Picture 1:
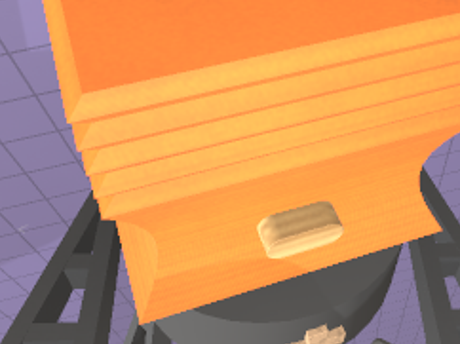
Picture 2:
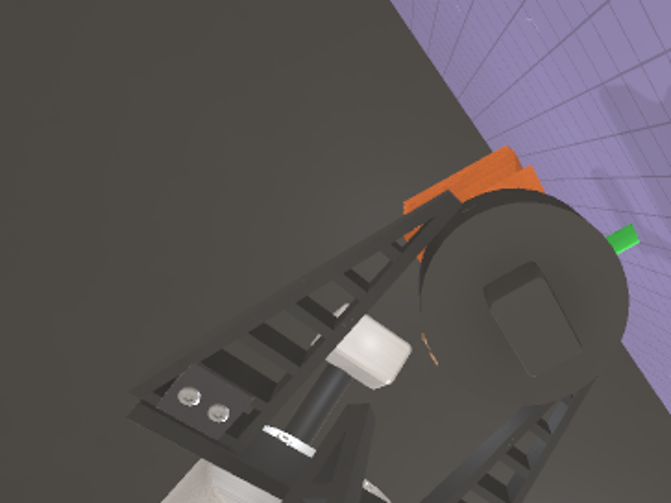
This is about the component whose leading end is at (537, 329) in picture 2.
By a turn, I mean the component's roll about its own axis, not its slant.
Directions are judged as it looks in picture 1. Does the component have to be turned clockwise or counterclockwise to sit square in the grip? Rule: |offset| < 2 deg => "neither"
Clockwise
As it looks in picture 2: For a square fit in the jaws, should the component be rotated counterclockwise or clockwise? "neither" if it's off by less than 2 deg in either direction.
Counterclockwise
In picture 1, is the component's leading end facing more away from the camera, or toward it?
Away
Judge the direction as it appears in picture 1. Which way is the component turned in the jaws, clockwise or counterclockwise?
Counterclockwise
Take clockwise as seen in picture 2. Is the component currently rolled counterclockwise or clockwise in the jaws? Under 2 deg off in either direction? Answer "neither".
Clockwise
